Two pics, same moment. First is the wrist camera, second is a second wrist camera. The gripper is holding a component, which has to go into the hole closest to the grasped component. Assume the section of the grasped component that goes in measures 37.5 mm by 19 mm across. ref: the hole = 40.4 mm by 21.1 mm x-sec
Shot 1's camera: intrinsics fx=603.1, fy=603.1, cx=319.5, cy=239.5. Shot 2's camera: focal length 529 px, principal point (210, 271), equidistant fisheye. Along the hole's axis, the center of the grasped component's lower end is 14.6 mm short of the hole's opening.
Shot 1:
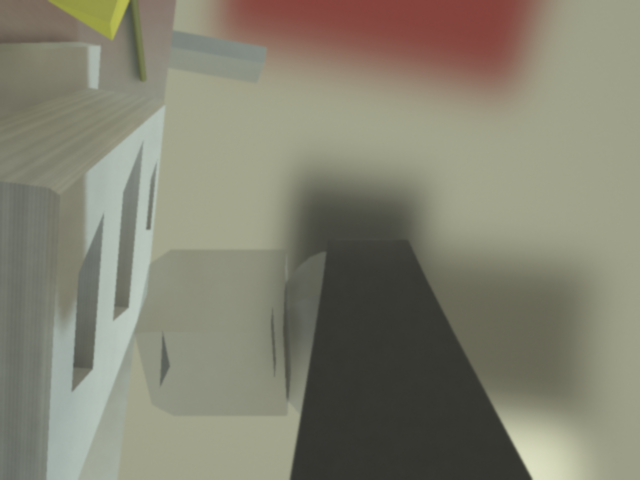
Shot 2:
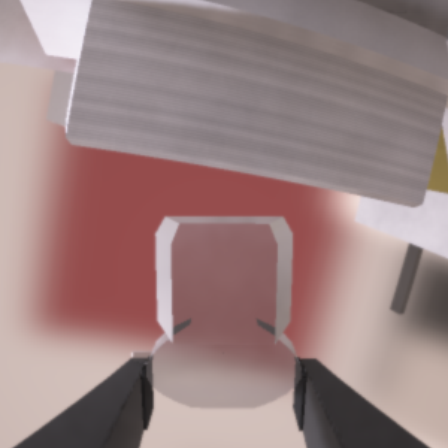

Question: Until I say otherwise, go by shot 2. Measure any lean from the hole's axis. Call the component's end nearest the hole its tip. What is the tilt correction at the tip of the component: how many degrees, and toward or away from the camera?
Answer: 3.2° toward the camera
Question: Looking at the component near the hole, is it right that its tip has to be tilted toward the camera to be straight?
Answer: Yes
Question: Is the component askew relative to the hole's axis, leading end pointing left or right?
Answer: Left
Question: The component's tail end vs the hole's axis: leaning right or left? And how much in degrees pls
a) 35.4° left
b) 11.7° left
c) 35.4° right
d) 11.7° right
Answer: d
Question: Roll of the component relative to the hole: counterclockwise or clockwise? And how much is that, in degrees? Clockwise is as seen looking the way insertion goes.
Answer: Counterclockwise, 17.3°
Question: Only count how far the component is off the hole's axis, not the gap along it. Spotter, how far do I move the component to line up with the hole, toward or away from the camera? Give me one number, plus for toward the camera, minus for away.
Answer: -4 mm
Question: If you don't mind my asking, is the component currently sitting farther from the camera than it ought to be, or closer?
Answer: closer
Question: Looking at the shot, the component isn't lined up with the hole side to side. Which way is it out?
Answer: Left
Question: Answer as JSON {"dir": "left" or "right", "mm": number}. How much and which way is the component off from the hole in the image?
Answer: {"dir": "left", "mm": 3}
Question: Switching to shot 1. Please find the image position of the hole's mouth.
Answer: (87, 312)
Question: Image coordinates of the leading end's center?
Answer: (152, 343)
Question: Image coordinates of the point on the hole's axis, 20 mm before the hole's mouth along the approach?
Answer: (180, 322)
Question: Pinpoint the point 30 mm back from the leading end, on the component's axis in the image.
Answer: (288, 343)
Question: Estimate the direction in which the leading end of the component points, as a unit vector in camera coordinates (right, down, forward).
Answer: [-1.00, 0.00, 0.00]
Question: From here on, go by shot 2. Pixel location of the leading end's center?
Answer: (224, 219)
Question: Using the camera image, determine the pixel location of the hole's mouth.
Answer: (249, 165)
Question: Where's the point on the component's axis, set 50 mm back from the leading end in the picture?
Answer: (223, 401)
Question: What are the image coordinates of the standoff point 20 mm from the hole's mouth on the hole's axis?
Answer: (233, 239)
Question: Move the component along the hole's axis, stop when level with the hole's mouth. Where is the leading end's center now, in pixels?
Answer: (236, 163)
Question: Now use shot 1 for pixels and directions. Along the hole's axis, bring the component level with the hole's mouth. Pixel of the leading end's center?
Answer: (83, 336)
